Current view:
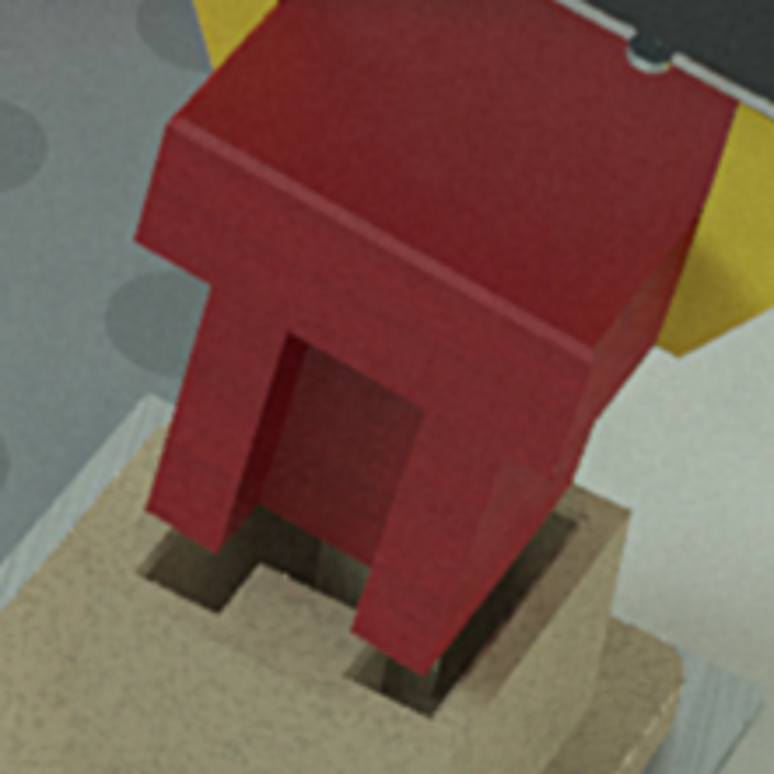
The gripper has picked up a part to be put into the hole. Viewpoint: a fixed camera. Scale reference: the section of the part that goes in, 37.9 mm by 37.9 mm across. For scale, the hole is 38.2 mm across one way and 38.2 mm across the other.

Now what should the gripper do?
Tilt the part's back end 6° left and 2° away from the camera, pivoting on its tip. Shift the part 1.2 mm right. Then slide it straight in.
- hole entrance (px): (363, 544)
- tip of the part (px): (360, 496)
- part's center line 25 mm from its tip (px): (407, 356)
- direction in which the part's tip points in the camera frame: [-0.14, 0.71, 0.69]
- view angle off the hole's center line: 44°
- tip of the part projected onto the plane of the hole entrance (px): (352, 541)
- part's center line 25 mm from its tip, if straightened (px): (387, 345)
